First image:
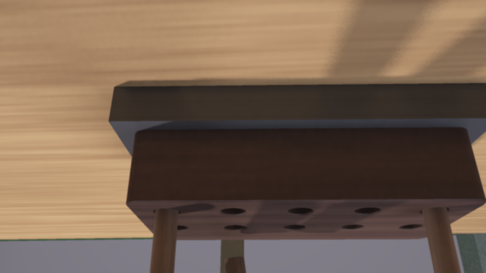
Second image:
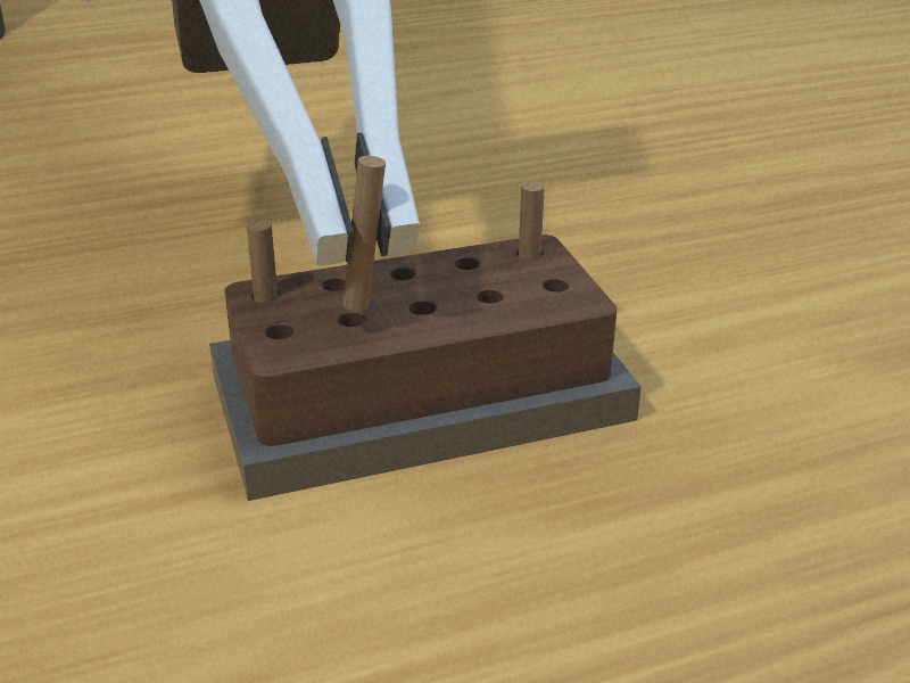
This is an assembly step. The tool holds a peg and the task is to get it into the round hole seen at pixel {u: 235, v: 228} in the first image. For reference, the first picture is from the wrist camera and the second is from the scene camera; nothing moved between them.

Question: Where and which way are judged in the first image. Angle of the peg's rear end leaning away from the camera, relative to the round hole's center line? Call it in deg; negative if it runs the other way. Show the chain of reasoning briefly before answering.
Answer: If it were straight, the peg would be seen about 80° from end-on
It's seen about 82° from end-on
Its rear end leans 82 - 80 = 2° further from the camera, so its tip points nearer to the camera
So: 2
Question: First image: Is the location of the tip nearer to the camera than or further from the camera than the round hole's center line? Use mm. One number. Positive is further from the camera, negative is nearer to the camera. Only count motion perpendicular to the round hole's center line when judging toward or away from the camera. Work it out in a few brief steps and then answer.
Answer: The first image: tip at (234, 258), round hole at (235, 228)
The second image: tip at (355, 304), round hole at (352, 318)
Let g be the gap along the axis, d the offset away from the first image's camera, and s the offset to the right in the first image
s ≈ -0.3 mm
In the first image it looks 10.4 mm out along the axis: 0.97 g + 0.24 d = 10.4
In the second image it looks 3.7 mm out along the axis: 0.85 g - 0.52 d + 0.1 s = 3.7
Solving: g = 8.9 mm, d = 7.4 mm
So: 7.4
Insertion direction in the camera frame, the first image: [0.00, -0.90, 0.44]
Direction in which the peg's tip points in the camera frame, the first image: [-0.14, -0.90, 0.41]
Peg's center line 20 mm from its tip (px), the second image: (363, 237)
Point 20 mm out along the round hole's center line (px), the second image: (348, 254)
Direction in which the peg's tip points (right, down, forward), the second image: [-0.15, 0.84, 0.53]
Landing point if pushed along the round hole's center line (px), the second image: (356, 333)
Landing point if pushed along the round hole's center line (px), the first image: (234, 233)
